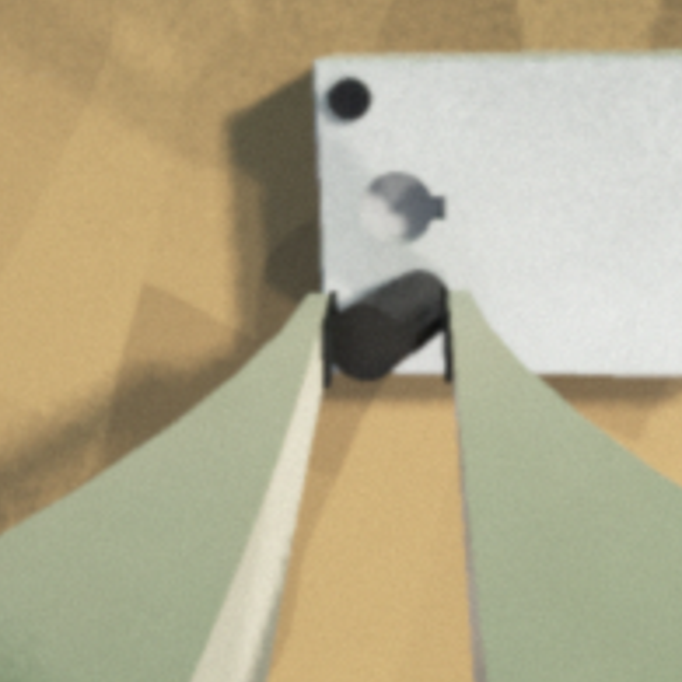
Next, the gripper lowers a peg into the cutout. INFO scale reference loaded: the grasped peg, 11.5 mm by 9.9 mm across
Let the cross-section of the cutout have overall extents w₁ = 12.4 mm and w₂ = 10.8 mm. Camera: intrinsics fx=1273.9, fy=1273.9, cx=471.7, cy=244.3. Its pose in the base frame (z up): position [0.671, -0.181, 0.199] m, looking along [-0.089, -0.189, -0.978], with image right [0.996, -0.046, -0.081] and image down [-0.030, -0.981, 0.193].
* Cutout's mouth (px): (397, 208)
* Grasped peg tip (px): (419, 303)
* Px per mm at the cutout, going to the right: 6.9
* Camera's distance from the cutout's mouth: 18.4 cm
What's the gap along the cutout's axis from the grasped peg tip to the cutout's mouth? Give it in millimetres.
Unclear from nearly end-on: about 0 to 18 mm. A side view would settle it.
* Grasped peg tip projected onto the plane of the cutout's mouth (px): (422, 298)
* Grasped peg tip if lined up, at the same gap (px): (394, 212)
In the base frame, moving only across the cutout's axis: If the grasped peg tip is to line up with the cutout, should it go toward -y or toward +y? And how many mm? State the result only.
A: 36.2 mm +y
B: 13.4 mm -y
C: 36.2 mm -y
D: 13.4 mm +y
D
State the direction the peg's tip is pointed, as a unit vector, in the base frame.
[0.15, -0.05, -0.99]
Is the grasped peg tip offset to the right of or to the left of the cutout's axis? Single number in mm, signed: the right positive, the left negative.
3.5
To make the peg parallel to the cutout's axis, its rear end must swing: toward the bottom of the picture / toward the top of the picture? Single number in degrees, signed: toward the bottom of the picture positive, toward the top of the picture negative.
3
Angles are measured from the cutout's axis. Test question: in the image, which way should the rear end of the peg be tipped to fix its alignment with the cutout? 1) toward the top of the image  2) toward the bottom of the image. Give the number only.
2
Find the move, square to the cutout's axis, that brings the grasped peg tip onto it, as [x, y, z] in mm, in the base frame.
[-2.9, 13.4, 0.0]
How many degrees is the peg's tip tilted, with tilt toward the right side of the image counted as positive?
9°
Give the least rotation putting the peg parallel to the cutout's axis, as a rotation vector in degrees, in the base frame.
[3, 8, 0]
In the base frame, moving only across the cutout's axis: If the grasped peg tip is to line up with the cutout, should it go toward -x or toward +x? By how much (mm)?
-x, 2.9 mm
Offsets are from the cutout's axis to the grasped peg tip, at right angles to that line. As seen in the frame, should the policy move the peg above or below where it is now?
Above
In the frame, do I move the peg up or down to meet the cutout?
up
